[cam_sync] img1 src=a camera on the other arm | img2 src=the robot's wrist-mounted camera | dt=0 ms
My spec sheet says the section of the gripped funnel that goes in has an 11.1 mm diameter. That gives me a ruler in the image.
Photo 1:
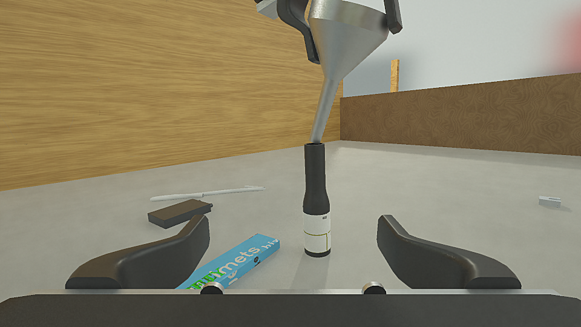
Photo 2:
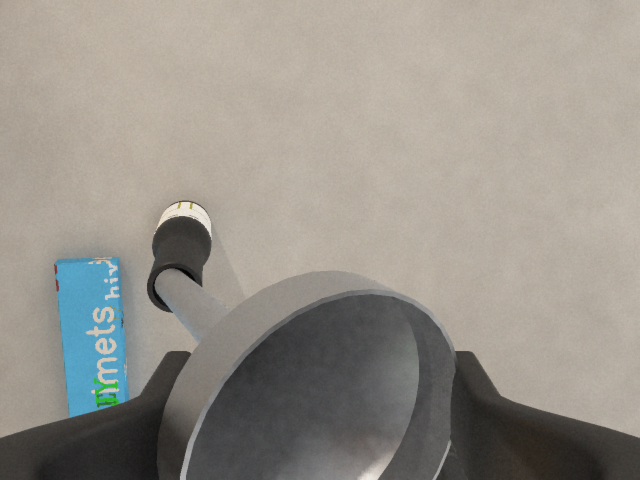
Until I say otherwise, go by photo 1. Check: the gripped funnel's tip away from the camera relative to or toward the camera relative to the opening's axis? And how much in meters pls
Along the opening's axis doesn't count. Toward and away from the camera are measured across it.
Away, 0.0021 m

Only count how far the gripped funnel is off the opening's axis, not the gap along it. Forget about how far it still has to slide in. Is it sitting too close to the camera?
No

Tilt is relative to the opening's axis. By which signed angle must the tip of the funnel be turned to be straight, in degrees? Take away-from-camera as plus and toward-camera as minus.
-12°

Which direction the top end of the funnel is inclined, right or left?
It is inclined to the right.

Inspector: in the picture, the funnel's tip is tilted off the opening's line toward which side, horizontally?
Left

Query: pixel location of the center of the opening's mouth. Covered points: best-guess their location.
(314, 143)

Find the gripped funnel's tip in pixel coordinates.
(314, 141)

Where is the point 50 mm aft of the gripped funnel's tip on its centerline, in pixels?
(334, 72)

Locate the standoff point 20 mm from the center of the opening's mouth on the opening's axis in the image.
(313, 116)

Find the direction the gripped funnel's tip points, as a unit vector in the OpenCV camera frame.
[-0.23, 0.89, 0.40]

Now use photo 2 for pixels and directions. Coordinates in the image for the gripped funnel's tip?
(170, 283)

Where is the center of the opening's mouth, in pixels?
(174, 287)

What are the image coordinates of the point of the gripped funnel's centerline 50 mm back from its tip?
(243, 353)

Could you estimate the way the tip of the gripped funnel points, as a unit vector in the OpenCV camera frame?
[-0.53, -0.23, 0.82]

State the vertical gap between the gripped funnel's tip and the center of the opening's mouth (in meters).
0.0017 m

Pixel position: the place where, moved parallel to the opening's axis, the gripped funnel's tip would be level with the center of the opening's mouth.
(170, 281)

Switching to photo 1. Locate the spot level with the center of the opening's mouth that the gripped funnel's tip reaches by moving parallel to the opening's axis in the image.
(314, 143)
